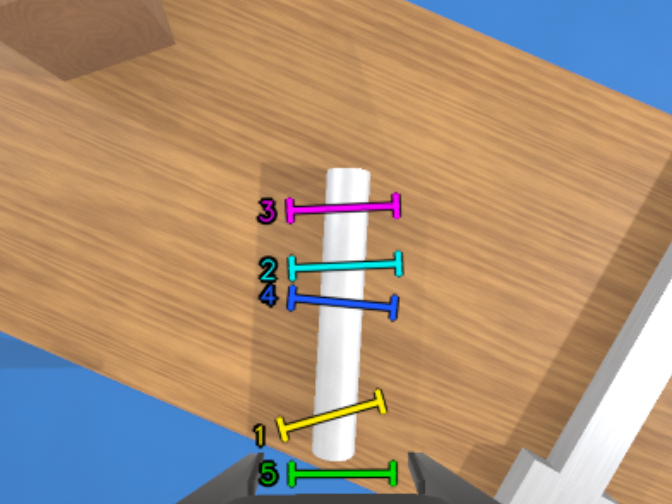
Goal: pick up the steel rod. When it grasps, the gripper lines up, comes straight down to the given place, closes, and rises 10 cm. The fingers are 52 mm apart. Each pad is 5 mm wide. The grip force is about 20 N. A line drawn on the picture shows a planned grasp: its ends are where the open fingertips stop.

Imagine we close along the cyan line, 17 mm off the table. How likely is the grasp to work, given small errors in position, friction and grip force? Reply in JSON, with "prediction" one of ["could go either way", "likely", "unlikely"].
{"prediction": "unlikely"}
